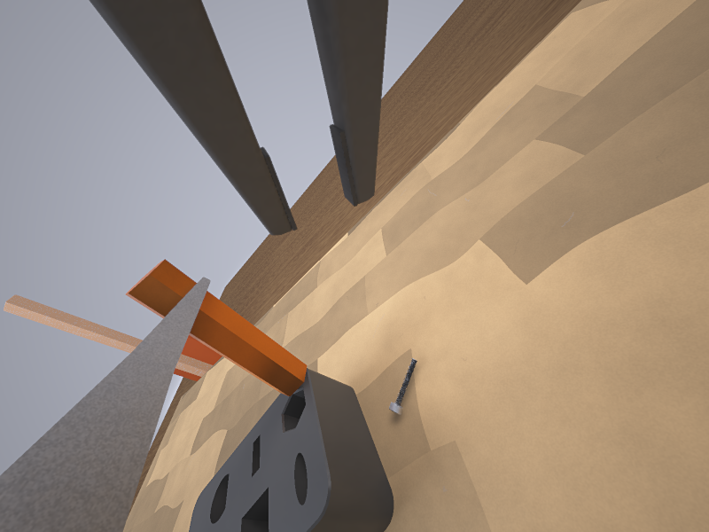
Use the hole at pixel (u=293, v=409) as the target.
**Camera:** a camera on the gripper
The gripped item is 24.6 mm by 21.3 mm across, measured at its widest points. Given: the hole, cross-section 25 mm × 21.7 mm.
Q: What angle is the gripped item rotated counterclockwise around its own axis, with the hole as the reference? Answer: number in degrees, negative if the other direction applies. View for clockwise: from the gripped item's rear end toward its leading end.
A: -22
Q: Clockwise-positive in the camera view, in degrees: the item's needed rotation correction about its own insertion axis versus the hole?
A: -22°
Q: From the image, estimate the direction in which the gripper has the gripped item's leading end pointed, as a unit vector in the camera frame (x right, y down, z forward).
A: [0.58, 0.66, 0.47]
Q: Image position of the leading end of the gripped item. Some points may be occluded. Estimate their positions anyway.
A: (293, 378)
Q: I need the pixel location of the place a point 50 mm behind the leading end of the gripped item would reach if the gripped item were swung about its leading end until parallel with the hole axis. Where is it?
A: (222, 351)
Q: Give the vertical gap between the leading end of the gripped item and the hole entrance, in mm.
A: 3 mm
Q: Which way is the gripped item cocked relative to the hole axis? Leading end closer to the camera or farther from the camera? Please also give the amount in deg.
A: farther, 8°
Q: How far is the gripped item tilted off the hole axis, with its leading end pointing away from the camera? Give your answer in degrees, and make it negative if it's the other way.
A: 8
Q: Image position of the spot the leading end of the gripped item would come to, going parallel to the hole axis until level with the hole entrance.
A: (297, 380)
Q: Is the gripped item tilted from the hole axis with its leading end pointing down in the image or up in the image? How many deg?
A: down, 10°
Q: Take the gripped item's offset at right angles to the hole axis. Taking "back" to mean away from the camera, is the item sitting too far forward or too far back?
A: too far back
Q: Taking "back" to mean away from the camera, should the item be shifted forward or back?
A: forward
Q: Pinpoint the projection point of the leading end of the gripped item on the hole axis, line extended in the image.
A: (289, 408)
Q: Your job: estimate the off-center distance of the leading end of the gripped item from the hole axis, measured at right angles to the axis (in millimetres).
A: 19 mm
